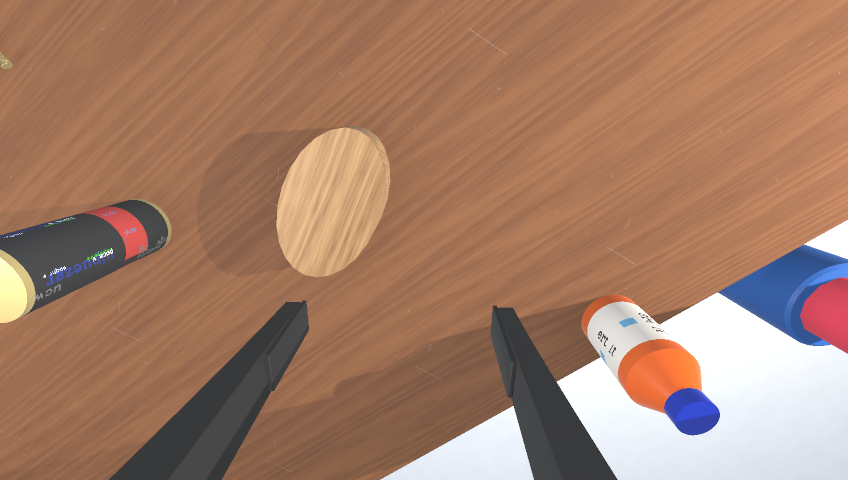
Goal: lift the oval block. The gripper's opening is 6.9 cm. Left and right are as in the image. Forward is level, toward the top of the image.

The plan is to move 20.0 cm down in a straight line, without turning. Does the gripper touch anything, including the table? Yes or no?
Yes
